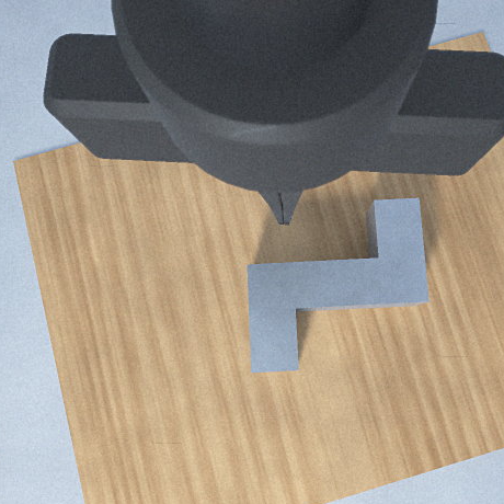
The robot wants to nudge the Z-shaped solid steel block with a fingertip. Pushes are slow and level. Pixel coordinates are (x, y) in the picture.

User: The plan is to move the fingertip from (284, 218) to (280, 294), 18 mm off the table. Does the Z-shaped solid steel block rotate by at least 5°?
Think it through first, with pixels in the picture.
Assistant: In the picture, it goes mostly down.
The center of mass is at (334, 286).
The push's line passes left of the center of mass.
Pushing down, left of the center of mass, turns it counterclockwise.
Answer: Yes.
